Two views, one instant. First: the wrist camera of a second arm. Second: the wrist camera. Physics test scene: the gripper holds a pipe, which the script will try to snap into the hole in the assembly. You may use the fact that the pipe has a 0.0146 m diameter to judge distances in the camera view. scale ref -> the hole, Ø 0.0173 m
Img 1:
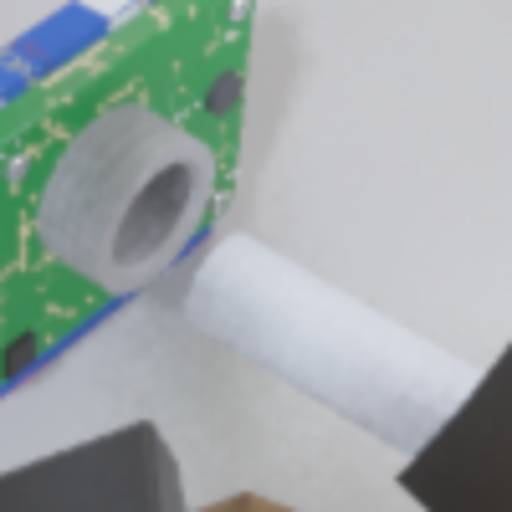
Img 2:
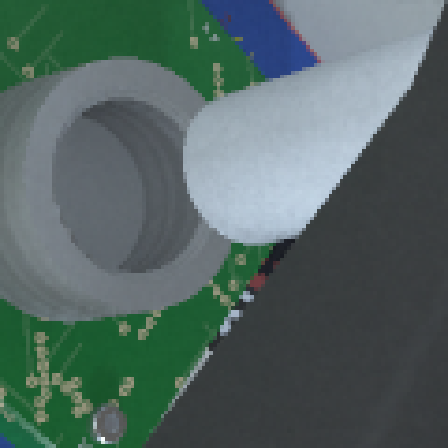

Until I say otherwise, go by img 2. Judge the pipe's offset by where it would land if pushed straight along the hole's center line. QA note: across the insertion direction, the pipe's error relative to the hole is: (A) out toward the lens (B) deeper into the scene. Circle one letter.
B

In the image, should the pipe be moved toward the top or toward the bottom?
Top

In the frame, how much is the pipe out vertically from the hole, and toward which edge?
0.9 mm, toward the bottom edge
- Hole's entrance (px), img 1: (157, 219)
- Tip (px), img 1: (217, 278)
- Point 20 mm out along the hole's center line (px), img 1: (267, 290)
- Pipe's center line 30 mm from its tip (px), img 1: (399, 387)
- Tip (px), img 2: (247, 169)
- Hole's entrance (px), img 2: (139, 183)
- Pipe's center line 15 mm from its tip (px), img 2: (354, 138)
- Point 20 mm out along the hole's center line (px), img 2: (278, 152)
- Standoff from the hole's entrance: 13.0 mm
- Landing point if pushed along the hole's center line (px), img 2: (159, 188)
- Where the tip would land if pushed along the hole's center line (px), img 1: (147, 232)
